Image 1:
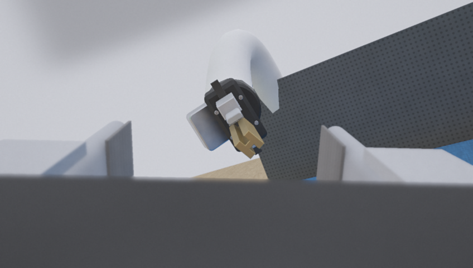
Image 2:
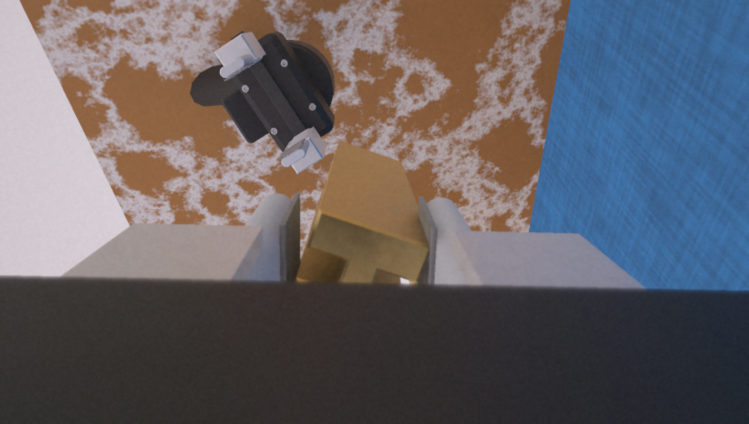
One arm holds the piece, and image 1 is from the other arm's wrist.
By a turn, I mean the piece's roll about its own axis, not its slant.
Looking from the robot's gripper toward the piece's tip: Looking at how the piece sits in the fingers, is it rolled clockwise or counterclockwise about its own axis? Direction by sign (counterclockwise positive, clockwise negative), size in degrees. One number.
-18
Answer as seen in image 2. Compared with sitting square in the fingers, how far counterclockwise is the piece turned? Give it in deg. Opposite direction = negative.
-18
